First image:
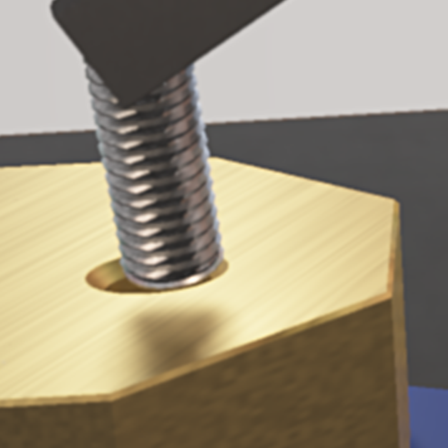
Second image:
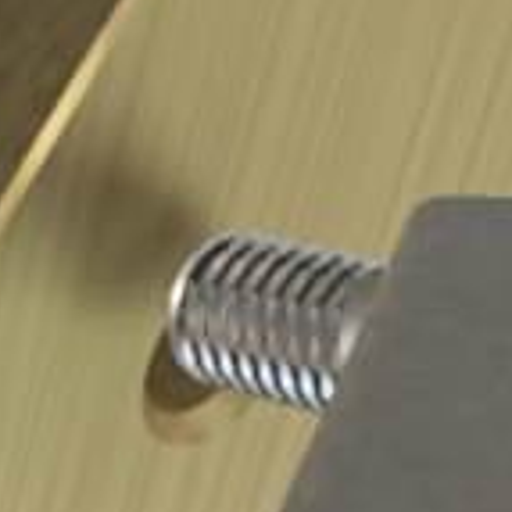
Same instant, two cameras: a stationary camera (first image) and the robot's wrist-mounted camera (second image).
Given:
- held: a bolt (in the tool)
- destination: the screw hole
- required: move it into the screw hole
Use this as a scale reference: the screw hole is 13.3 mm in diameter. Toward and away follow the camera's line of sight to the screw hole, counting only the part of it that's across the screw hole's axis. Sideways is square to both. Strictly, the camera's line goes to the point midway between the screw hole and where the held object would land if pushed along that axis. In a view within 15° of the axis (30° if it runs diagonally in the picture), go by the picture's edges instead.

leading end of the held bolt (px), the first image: (174, 263)
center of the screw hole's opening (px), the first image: (157, 271)
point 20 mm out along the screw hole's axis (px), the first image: (145, 112)
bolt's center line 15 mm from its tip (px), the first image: (155, 154)
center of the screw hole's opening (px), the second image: (224, 351)
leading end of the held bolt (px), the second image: (223, 304)
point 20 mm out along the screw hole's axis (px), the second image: (415, 467)
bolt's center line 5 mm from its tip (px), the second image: (272, 317)
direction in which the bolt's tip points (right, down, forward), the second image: [-0.86, -0.17, 0.48]
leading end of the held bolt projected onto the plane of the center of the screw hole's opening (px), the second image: (187, 283)
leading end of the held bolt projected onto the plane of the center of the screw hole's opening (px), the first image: (176, 294)

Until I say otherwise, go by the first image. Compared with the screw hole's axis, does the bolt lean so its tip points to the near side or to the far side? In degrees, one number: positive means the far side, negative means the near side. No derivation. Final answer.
15

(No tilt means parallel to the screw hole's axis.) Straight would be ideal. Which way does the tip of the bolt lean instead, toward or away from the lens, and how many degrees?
Away from the lens, 15°

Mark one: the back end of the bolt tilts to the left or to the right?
left

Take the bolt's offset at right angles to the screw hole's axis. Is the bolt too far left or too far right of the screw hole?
right

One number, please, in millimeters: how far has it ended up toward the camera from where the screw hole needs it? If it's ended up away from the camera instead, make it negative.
+9.5 mm

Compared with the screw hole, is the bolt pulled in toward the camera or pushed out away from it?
Pulled in
